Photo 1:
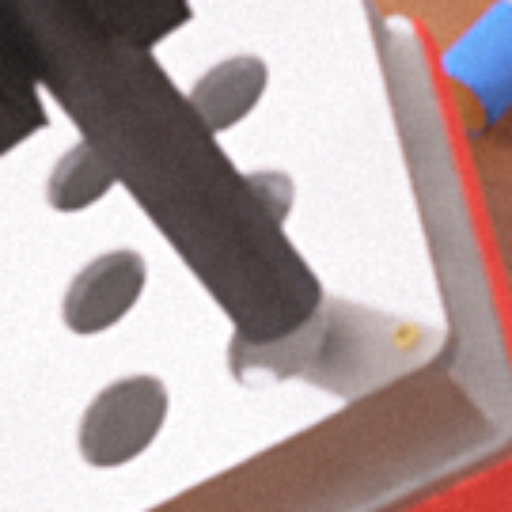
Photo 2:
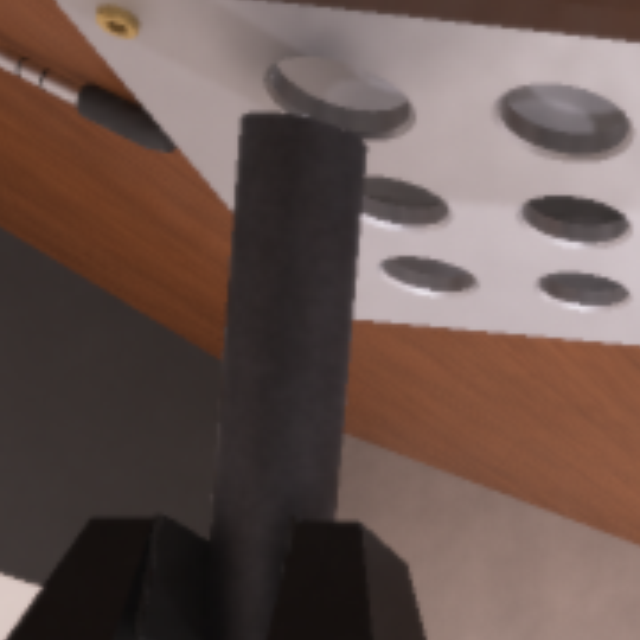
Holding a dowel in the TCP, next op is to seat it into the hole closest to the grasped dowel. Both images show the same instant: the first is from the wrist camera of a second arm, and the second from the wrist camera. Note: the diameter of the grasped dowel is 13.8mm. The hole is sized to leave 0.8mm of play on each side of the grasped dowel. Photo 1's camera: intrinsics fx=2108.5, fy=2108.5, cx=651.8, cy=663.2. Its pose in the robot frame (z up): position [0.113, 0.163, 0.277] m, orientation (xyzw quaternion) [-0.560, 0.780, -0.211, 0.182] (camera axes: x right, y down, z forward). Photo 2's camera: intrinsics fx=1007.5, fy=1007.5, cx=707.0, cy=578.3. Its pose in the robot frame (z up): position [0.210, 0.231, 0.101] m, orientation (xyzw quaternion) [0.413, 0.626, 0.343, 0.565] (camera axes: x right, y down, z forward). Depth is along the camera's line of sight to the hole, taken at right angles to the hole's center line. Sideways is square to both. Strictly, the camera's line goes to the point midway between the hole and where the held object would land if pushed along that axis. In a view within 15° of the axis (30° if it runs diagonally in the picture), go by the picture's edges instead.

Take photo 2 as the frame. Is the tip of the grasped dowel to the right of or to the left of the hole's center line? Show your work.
Tip at (305, 135), hole at (341, 101)
Gap along the axis ≈ 4.2 mm
Pushed straight in, it lands at (309, 100)
Its miss has a component of 32.5 px to the left
Scale that way ≈ 9.41 px/mm
Offset = 32.5 / 9.41 = 3.5 mm
Answer: Left
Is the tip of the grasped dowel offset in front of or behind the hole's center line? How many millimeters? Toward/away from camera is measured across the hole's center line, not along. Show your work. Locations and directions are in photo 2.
Photo 2: tip at (305, 135), hole at (341, 101)
Photo 1: tip at (280, 307), hole at (274, 339)
Let g be the gap along the axis, d the offset away from photo 2's camera, and s the offset to the right in photo 2
s ≈ -3.5 mm
In photo 2 it looks 4.6 mm out along the axis: 0.88 g + 0.47 d + 0.01 s = 4.6
In photo 1 it looks -3.8 mm across the axis (down is positive): -0.69 d + 0.72 s = -3.8
Solving: g = 4.3 mm, d = 1.9 mm
Answer: Behind, 1.9 mm
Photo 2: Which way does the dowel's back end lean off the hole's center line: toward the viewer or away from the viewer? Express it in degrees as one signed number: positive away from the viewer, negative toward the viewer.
11
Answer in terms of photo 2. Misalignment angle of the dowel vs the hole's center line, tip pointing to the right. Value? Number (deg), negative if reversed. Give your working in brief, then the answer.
Tip at (305, 135)
50 mm back along its center line: (271, 559)
If it were straight, that would be at (255, 558)
The difference has a component of 15.6 px to the right
At about 9.4 px/mm, that's 15.6 / 9.4 = 1.7 mm
Its back end leans asin(1.7 / 50) = 2° that way, so its tip points to the left
Answer: -2
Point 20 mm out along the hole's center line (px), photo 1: (192, 258)
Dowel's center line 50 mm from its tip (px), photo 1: (61, 21)
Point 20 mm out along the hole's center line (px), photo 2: (322, 265)
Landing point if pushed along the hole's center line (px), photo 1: (296, 324)
